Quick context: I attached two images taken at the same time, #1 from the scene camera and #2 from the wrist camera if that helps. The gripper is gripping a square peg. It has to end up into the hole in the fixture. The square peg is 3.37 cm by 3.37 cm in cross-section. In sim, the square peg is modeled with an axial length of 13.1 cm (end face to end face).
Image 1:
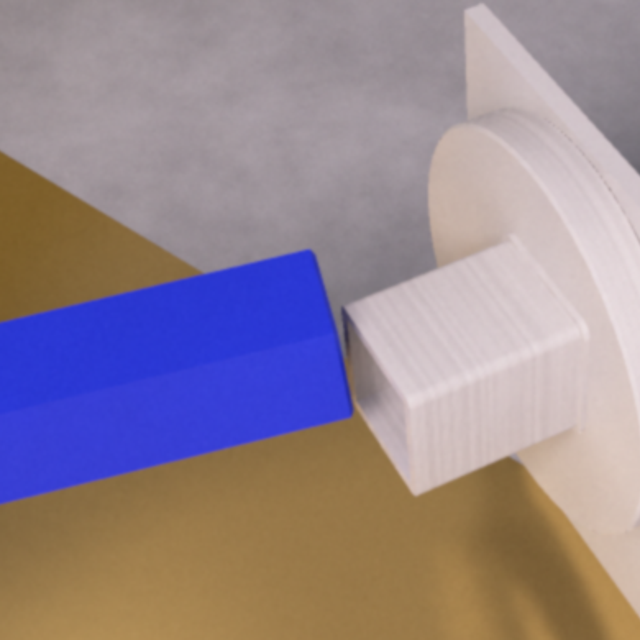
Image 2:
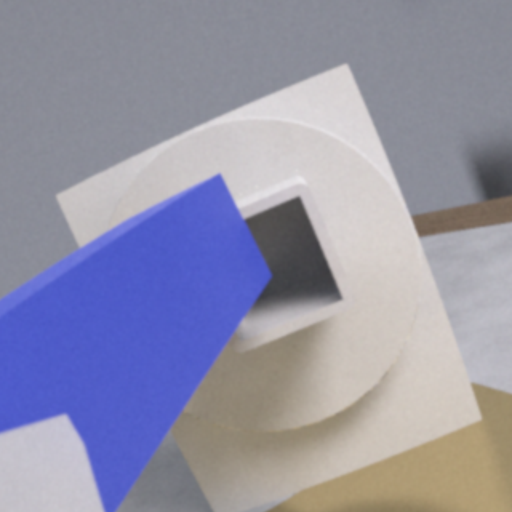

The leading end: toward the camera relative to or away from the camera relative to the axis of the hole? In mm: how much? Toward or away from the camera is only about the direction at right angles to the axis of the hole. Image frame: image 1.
toward, 2.0 mm
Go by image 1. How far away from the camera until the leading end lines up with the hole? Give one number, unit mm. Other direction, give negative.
2.0
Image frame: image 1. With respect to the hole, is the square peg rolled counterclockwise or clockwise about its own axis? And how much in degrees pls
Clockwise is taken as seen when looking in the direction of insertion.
counterclockwise, 2.1 deg
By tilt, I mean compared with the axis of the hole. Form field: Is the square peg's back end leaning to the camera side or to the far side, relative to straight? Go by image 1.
The back end leans 11.3° to the far side.
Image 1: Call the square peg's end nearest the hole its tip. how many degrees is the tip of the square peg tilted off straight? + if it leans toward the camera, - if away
+11.3°
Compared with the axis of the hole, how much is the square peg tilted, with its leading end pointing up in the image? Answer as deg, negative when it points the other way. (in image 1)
-8.5
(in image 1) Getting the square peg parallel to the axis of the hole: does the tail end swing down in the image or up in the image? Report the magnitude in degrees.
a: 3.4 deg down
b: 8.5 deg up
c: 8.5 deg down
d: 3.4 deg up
c
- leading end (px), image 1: (334,332)
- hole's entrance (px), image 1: (379,402)
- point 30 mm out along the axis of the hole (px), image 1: (281,443)
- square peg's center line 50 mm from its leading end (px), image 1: (157,375)
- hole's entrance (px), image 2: (269,270)
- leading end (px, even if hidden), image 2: (199,245)
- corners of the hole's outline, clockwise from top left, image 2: (194,240), (299,195), (343,299), (240,341)
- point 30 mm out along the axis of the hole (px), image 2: (266,291)
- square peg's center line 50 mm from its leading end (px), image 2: (130,307)
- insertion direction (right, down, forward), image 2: [0.02, -0.26, 0.97]
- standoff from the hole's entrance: 4.6 mm
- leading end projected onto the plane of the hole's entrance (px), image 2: (201,243)
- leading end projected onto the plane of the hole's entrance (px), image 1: (349,326)
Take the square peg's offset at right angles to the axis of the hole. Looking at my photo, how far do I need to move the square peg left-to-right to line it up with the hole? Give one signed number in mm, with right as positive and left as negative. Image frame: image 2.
+20.9 mm
